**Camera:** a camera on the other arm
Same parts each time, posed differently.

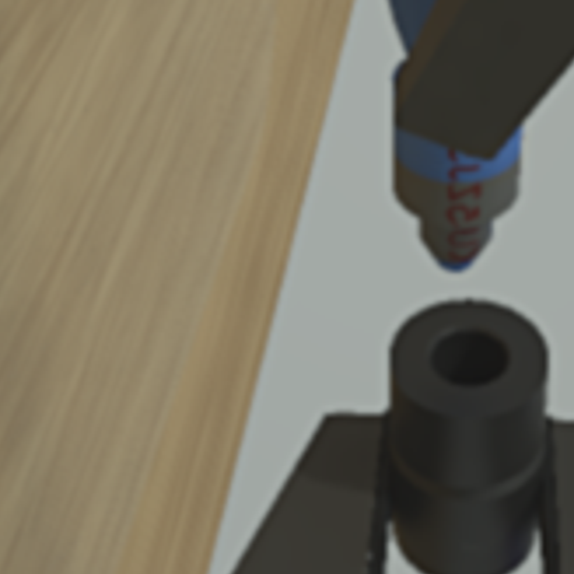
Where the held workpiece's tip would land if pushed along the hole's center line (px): (453, 331)
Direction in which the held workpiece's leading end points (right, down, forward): [-0.01, 0.83, 0.56]

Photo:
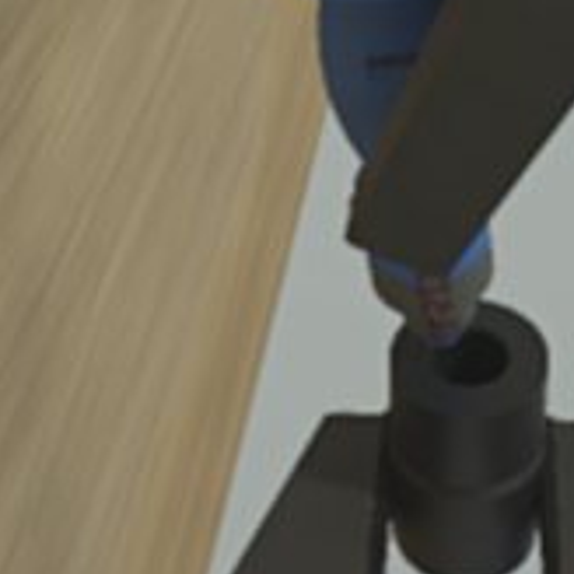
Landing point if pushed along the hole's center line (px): (441, 342)
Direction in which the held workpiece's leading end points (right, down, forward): [0.10, 0.75, 0.66]

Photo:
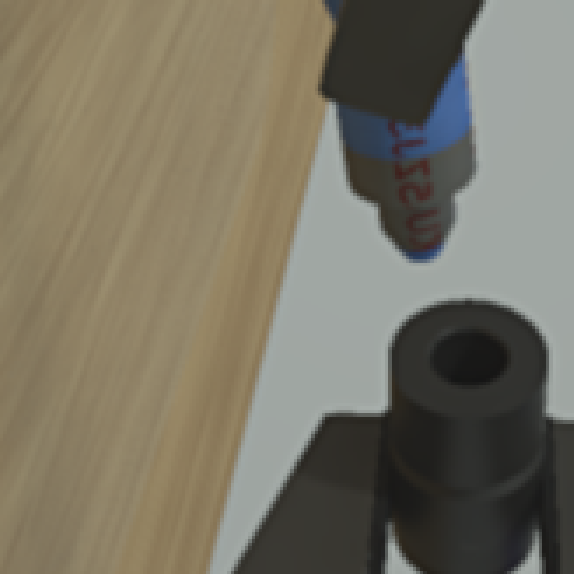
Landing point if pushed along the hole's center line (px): (422, 354)
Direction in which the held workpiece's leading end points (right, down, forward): [0.10, 0.86, 0.50]

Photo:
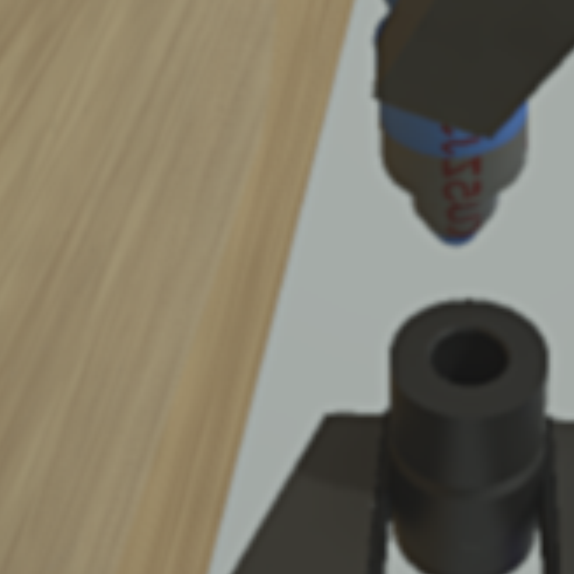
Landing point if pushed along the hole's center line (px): (452, 418)
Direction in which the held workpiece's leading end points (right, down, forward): [0.02, 0.76, 0.65]

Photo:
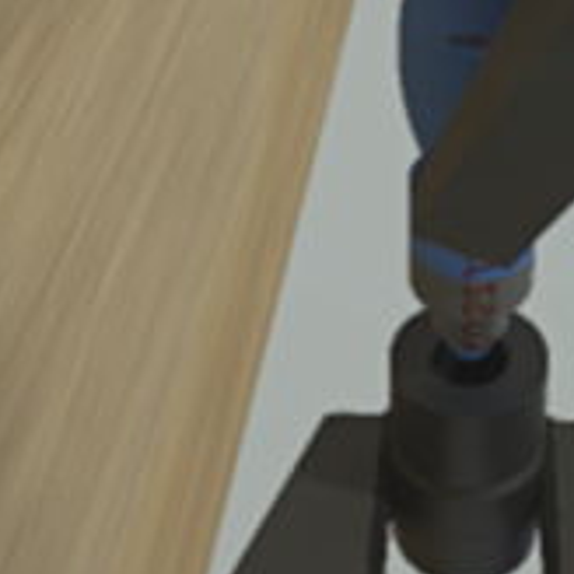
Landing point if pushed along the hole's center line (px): (469, 355)
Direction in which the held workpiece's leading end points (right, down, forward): [0.00, 0.81, 0.59]

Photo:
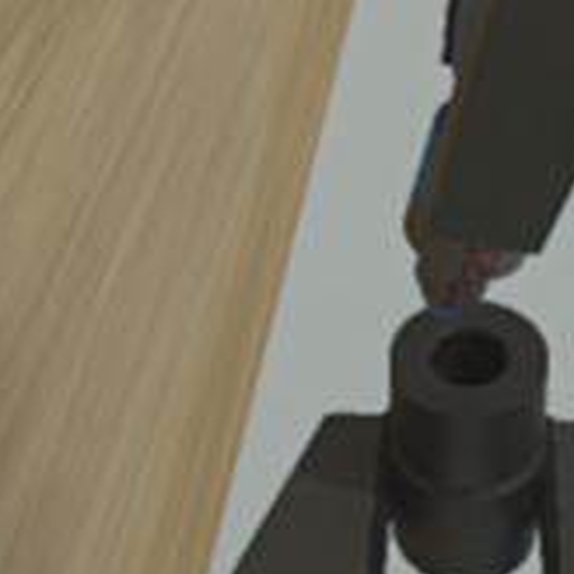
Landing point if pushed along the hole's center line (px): (441, 361)
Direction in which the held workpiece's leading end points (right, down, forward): [-0.23, 0.78, 0.59]

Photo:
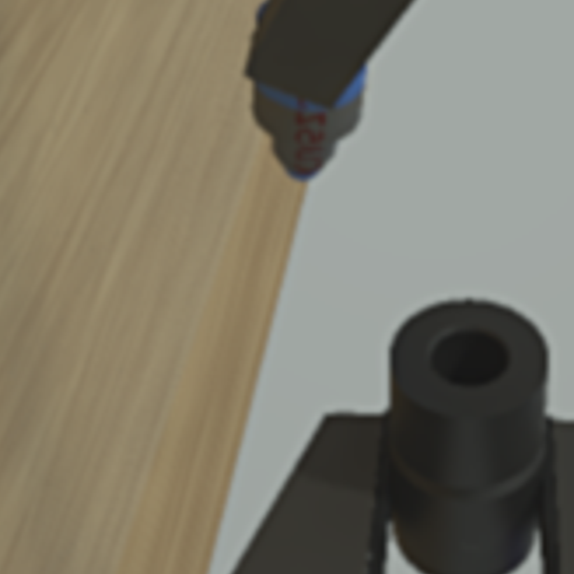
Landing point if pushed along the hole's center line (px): (303, 192)
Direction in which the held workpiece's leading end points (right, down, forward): [-0.12, 0.76, 0.64]

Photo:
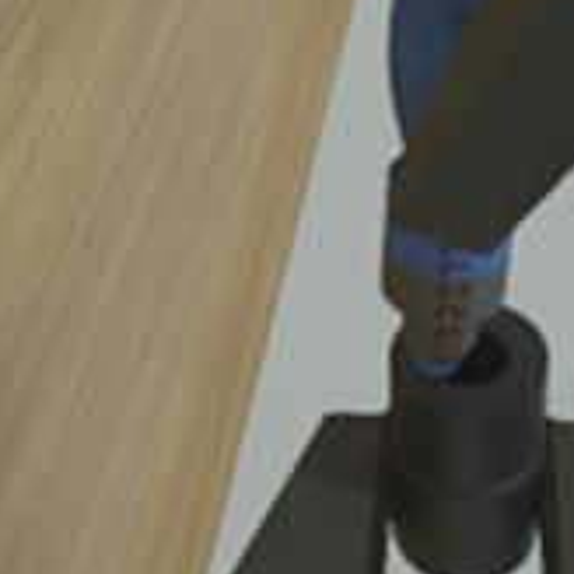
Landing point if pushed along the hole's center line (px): (435, 379)
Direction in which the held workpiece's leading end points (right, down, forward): [-0.08, 0.87, 0.48]
